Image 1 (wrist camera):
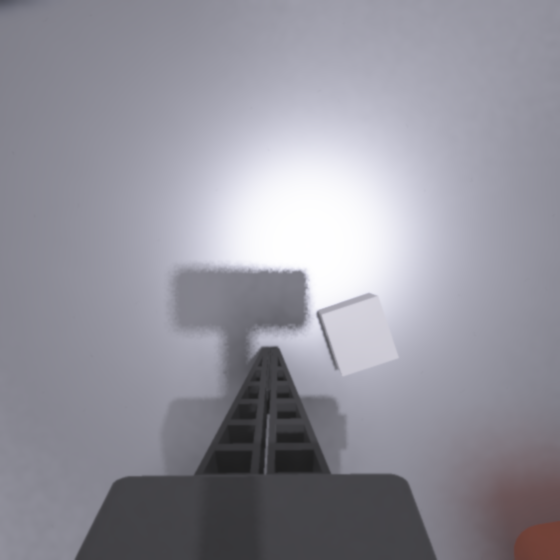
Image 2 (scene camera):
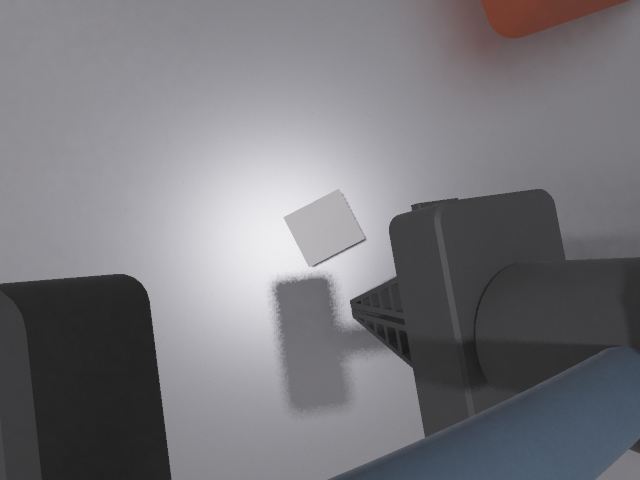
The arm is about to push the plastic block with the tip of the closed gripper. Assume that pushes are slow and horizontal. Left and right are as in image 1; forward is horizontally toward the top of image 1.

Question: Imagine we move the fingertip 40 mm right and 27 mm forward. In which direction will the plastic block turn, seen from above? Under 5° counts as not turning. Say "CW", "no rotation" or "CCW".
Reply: CW

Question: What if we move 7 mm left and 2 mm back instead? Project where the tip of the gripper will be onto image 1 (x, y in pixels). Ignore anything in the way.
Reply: (260, 363)
